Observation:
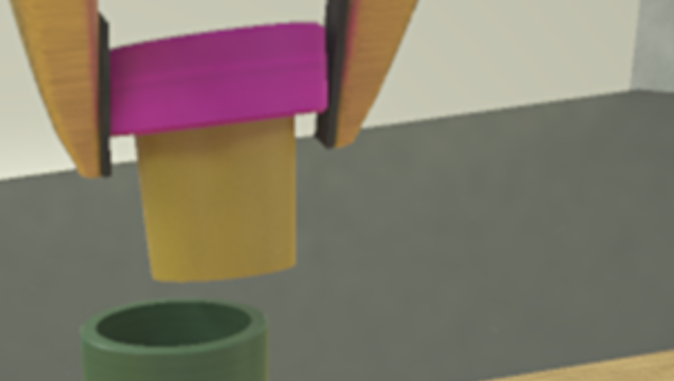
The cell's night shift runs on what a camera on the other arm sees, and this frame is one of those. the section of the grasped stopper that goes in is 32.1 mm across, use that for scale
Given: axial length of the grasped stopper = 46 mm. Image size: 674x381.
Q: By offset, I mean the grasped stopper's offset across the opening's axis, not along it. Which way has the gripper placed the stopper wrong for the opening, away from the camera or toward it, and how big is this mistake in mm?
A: Away from the camera, 3.9 mm.

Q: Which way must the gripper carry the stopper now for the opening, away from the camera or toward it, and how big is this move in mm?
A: Toward the camera, 3.9 mm.

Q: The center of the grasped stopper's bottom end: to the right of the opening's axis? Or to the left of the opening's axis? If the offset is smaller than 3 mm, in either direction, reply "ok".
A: Right

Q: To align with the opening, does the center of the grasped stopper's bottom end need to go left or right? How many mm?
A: 10.8 mm left

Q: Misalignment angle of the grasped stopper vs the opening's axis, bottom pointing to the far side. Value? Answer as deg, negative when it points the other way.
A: -7

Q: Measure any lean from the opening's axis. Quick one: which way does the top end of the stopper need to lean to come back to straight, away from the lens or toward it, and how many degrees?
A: Toward the lens, 7°

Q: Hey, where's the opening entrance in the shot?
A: (172, 322)

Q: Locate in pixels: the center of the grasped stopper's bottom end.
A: (222, 270)

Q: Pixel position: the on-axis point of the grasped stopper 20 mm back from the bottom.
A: (216, 172)

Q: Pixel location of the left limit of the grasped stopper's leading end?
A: (152, 277)

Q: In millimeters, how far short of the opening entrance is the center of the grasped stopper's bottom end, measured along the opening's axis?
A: 9.9 mm

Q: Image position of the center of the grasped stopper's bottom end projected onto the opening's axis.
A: (171, 277)

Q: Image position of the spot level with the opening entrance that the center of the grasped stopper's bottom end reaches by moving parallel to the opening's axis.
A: (223, 315)
